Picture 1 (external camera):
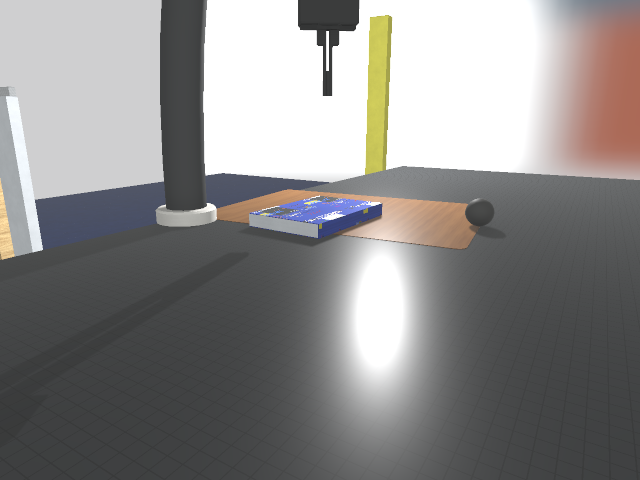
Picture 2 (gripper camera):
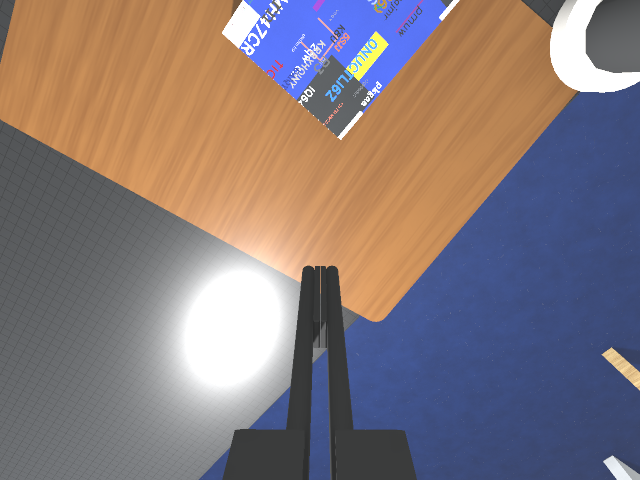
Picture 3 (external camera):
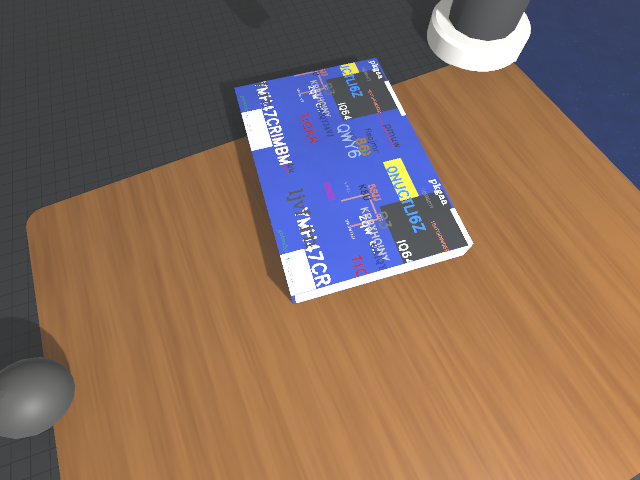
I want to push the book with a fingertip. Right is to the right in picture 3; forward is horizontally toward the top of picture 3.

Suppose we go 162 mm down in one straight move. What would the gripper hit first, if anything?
Nothing
